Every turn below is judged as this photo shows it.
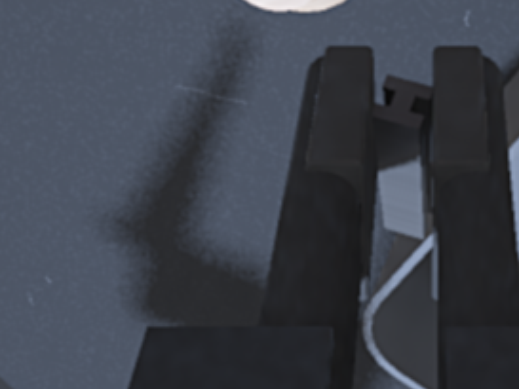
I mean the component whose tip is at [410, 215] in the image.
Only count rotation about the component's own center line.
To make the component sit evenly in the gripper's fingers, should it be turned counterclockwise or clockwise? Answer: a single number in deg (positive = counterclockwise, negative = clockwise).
17
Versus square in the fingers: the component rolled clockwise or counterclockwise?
clockwise
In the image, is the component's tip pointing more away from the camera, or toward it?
away
